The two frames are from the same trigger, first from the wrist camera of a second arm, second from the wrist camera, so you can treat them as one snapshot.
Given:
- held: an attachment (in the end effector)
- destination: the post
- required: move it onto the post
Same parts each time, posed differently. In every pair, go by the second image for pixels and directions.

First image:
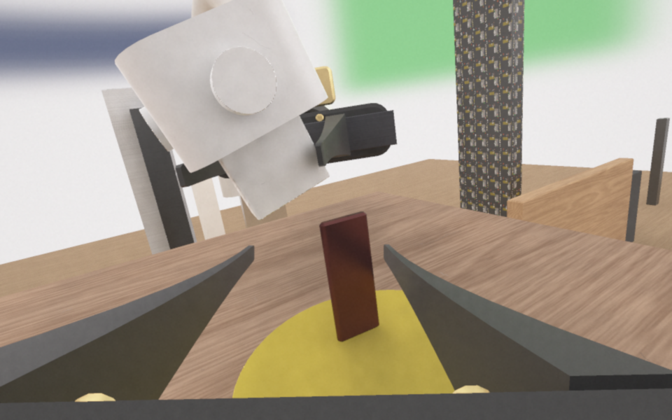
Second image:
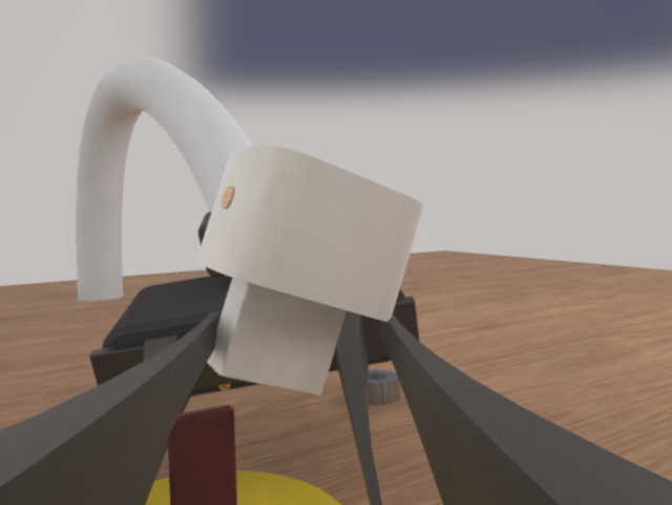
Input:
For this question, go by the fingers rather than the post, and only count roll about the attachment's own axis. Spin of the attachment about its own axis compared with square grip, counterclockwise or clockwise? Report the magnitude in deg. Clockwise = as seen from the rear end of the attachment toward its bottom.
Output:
25.4 degrees counterclockwise
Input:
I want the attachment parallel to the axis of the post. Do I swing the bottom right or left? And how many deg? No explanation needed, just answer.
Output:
19.0 degrees right
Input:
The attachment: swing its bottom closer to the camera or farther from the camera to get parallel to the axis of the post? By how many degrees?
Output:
4.7 degrees farther
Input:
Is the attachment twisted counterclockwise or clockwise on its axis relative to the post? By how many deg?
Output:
1.1 degrees clockwise
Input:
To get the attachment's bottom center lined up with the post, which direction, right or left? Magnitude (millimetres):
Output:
16.1 mm left
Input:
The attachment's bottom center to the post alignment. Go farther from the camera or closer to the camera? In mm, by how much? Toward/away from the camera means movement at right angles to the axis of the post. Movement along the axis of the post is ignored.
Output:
6.2 mm farther
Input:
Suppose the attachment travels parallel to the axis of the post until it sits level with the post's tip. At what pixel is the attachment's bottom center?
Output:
[264, 413]

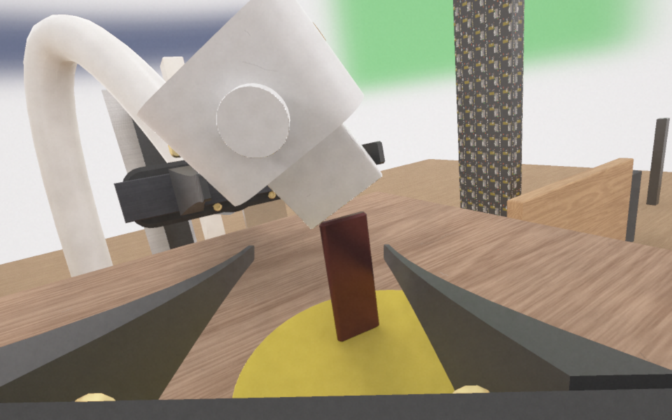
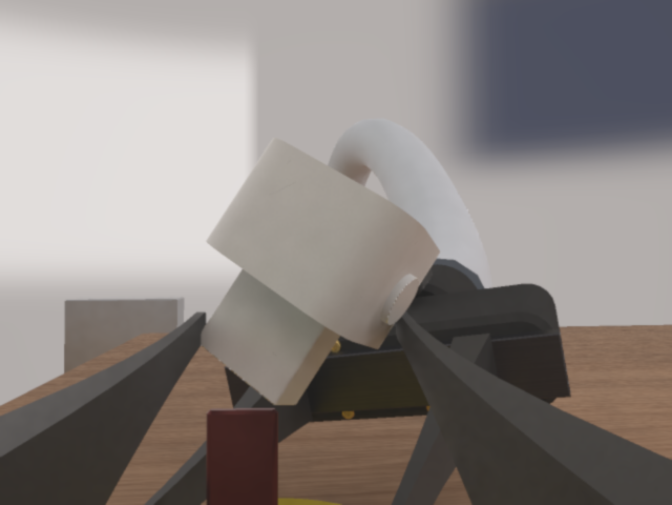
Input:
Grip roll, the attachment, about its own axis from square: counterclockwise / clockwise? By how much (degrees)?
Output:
24.6 degrees clockwise
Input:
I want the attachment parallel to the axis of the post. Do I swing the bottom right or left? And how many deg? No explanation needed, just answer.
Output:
32.6 degrees right
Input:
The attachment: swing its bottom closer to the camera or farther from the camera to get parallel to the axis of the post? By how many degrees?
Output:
6.3 degrees closer
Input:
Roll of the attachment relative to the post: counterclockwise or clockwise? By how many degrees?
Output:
24.1 degrees clockwise
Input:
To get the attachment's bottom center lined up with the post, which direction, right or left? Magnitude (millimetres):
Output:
0.7 mm left
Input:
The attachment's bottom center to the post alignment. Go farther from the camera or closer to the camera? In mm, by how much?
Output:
3.5 mm closer
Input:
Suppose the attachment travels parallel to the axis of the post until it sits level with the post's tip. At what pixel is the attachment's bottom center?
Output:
[245, 405]

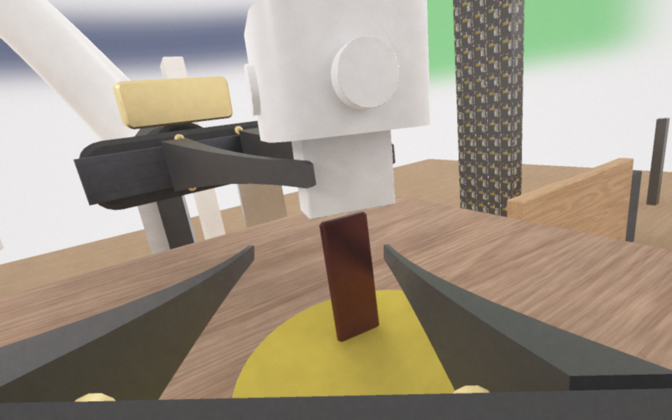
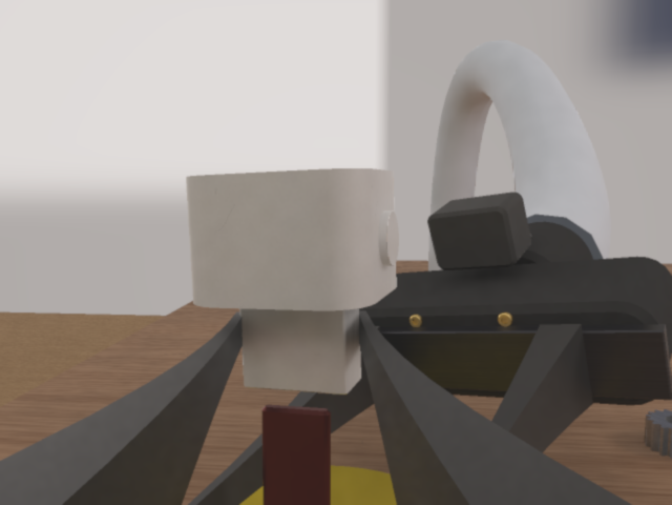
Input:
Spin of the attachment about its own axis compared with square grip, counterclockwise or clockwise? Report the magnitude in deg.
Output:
20.0 degrees clockwise
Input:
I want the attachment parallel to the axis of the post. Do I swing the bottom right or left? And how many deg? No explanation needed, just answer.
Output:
2.1 degrees left
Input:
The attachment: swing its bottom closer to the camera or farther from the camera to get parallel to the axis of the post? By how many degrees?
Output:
0.5 degrees farther
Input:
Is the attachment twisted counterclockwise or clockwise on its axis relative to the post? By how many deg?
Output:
7.4 degrees clockwise
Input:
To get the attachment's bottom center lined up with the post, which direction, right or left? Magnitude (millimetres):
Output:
1.8 mm left
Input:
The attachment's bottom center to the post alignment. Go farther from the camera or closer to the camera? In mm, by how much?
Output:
5.2 mm closer
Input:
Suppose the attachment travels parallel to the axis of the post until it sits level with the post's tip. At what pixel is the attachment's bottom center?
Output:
[303, 400]

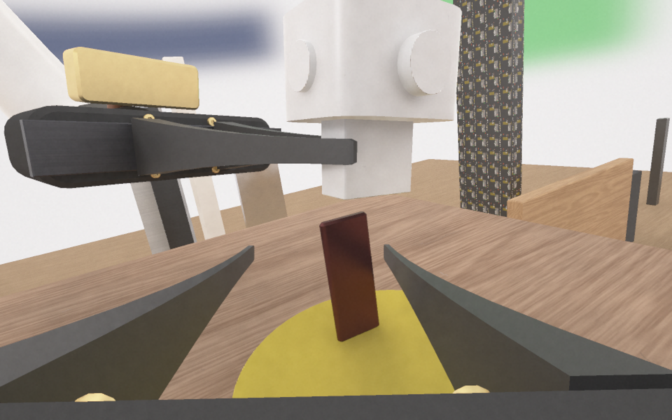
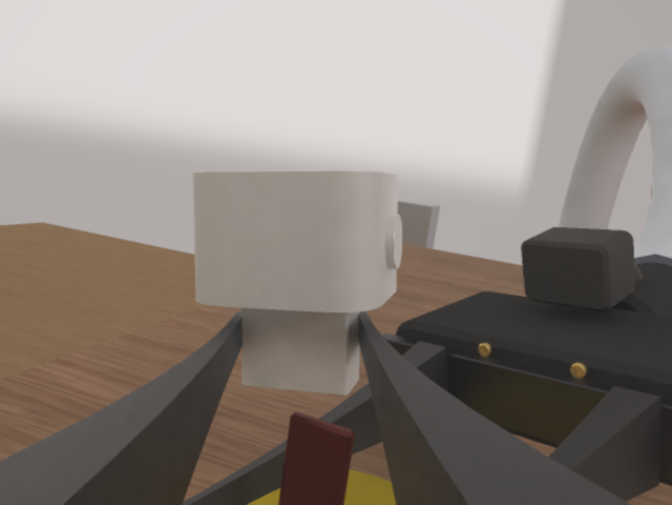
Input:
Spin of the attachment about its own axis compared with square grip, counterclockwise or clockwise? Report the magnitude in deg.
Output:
17.1 degrees clockwise
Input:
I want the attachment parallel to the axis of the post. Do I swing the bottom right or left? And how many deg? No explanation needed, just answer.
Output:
8.0 degrees left
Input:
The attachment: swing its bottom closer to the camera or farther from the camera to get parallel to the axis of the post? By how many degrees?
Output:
3.0 degrees farther
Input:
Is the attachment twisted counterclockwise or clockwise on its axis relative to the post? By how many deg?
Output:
8.7 degrees counterclockwise
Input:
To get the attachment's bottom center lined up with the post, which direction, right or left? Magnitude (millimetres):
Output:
6.6 mm right
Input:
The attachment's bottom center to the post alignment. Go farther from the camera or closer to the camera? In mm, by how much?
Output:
6.2 mm closer
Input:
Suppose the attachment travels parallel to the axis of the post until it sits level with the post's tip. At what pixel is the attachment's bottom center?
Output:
[298, 407]

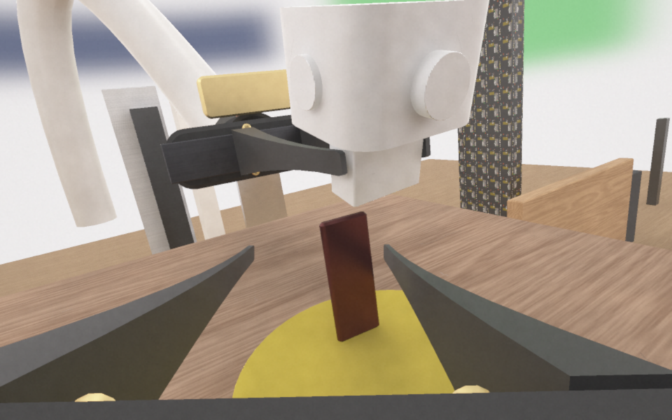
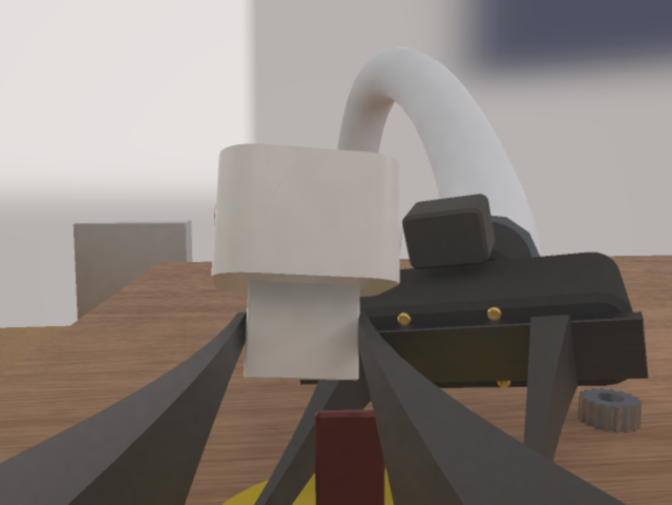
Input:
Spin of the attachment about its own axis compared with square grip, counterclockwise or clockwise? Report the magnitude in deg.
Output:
6.9 degrees counterclockwise
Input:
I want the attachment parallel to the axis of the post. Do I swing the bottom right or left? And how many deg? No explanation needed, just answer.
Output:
1.6 degrees right
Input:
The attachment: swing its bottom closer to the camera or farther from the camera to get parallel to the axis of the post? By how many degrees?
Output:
16.6 degrees farther
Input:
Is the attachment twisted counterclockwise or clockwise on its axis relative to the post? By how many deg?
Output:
6.7 degrees counterclockwise
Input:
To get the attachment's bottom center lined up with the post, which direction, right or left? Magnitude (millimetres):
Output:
12.7 mm right
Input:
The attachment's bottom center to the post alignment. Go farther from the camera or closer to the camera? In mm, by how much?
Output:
1.9 mm closer
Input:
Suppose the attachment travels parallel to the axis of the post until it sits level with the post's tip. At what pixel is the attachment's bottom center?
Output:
[299, 408]

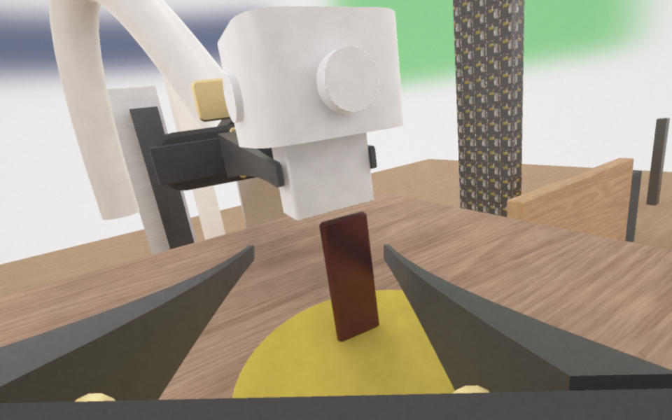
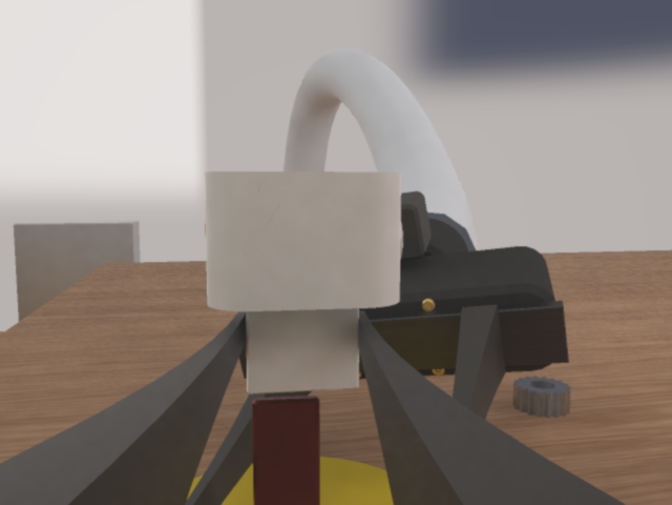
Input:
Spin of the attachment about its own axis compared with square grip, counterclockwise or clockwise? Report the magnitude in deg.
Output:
6.7 degrees counterclockwise
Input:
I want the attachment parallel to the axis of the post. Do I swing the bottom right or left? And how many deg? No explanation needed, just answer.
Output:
0.0 degrees
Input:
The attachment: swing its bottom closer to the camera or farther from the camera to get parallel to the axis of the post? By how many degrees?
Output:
0.0 degrees
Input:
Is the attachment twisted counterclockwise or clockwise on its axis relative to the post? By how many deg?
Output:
2.1 degrees counterclockwise
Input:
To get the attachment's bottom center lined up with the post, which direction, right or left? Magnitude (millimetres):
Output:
4.0 mm left
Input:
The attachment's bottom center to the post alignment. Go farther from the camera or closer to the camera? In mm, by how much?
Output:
1.2 mm farther
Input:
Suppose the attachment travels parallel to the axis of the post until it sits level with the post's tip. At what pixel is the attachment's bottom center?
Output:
[301, 399]
